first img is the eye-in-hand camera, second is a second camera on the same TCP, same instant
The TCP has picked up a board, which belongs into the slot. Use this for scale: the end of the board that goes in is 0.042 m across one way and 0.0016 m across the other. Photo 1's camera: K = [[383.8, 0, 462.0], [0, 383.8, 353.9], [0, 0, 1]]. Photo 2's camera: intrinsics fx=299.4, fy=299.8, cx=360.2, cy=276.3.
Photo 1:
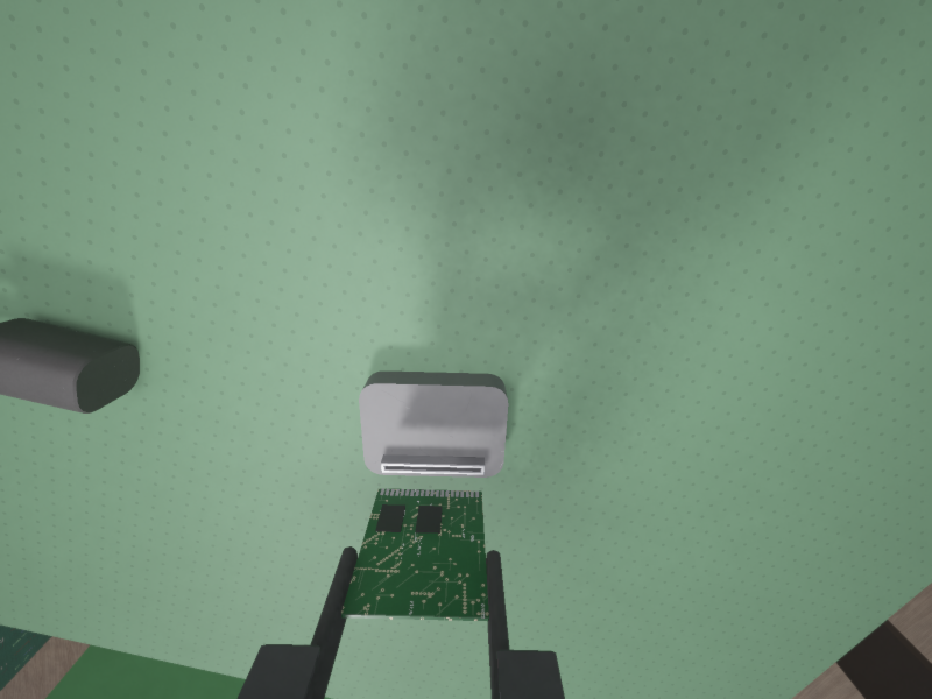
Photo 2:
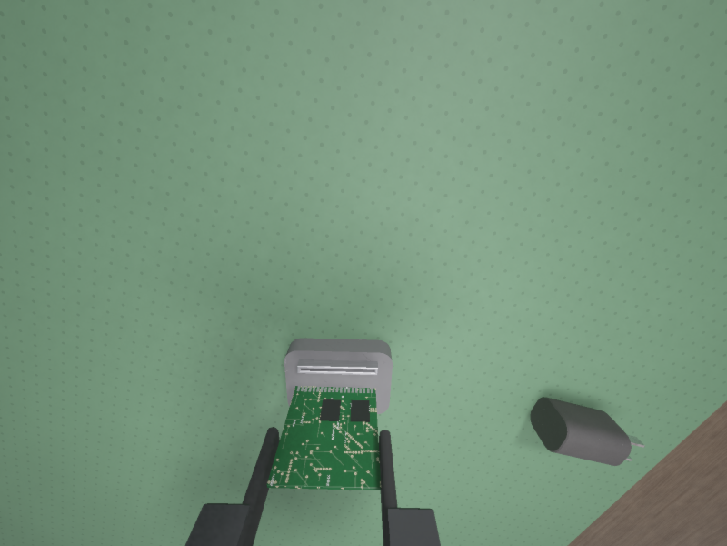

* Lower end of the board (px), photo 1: [430, 490]
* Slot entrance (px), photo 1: [432, 469]
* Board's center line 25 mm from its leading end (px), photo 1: [424, 541]
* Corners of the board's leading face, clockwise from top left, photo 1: [379, 488], [481, 490], [481, 493], [379, 491]
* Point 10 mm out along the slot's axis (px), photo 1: [430, 485]
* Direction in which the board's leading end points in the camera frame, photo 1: [0.01, -0.38, 0.93]
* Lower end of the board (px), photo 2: [335, 387]
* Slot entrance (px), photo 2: [337, 370]
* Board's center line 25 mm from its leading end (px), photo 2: [330, 428]
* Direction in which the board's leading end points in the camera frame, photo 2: [0.01, -0.38, 0.93]
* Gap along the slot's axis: 13.4 mm
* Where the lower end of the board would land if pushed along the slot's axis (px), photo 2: [337, 370]
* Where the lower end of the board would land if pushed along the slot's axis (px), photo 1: [432, 469]
